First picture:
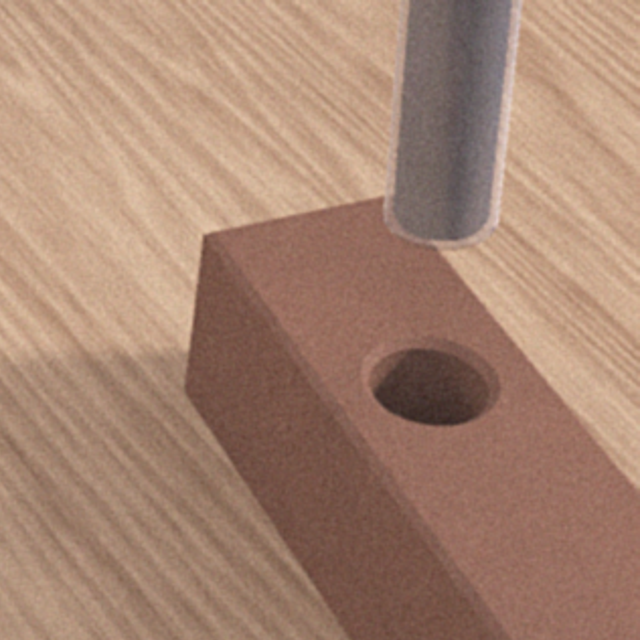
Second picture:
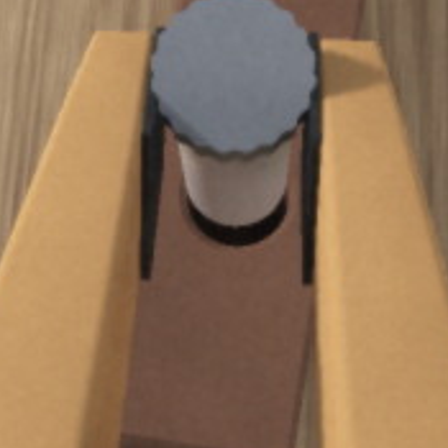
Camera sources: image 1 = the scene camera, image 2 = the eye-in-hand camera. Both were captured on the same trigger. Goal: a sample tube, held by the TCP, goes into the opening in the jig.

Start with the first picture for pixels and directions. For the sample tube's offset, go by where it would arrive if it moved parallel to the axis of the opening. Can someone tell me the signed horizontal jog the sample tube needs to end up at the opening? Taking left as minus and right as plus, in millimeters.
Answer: +2.5 mm
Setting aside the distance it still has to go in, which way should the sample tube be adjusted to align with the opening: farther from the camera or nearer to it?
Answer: Nearer
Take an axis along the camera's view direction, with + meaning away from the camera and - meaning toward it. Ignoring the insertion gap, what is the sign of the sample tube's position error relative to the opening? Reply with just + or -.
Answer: +
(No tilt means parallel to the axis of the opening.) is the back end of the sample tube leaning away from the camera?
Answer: yes
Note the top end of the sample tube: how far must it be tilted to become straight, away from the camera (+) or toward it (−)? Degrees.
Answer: -6°
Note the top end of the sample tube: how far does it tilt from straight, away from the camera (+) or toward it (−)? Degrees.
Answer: 6°
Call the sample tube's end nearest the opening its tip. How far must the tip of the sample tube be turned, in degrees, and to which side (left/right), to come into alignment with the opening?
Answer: 5 degrees, left
